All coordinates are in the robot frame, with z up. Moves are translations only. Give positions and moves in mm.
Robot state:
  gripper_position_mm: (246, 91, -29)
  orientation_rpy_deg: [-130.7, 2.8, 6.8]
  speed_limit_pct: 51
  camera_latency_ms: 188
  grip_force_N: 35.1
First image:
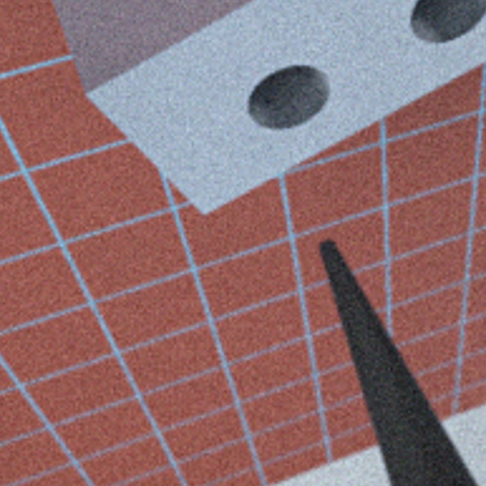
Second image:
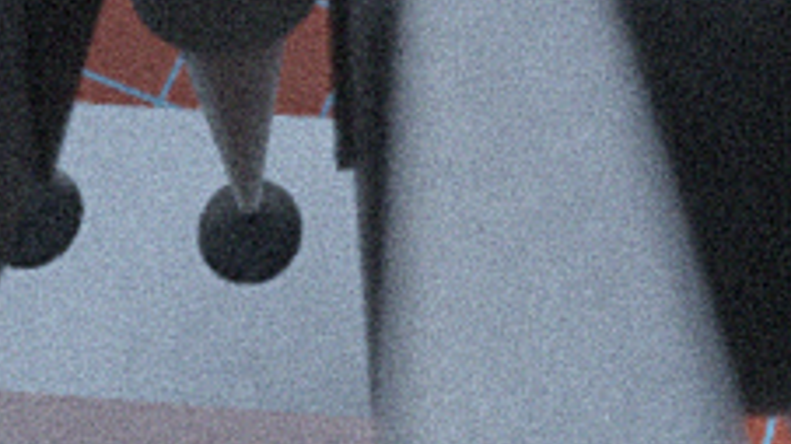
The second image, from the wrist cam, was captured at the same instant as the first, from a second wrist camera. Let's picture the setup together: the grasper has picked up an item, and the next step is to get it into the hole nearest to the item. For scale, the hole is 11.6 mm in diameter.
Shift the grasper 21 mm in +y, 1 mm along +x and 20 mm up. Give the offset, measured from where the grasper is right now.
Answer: (1, 21, 20)
